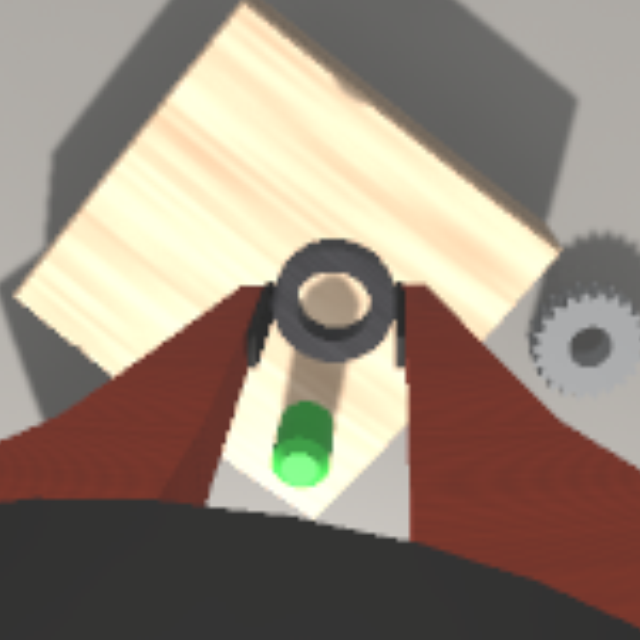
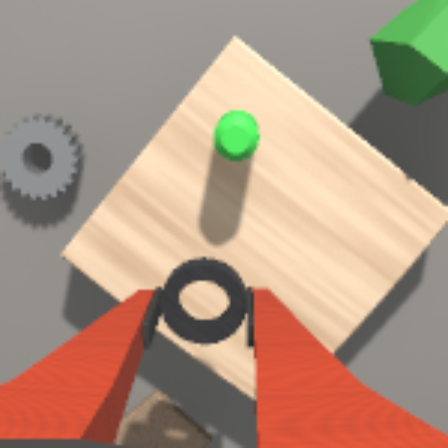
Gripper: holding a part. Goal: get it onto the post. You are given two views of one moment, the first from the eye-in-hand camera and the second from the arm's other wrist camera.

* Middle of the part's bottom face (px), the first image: (335, 294)
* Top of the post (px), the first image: (299, 469)
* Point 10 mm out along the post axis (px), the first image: (295, 498)
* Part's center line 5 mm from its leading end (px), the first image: (333, 305)
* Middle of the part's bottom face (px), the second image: (204, 296)
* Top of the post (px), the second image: (235, 139)
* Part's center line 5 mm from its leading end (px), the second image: (203, 304)
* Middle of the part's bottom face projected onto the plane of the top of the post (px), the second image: (206, 288)
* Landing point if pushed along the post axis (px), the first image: (336, 283)

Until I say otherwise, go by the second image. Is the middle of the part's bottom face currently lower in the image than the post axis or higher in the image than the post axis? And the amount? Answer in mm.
Lower, 34 mm
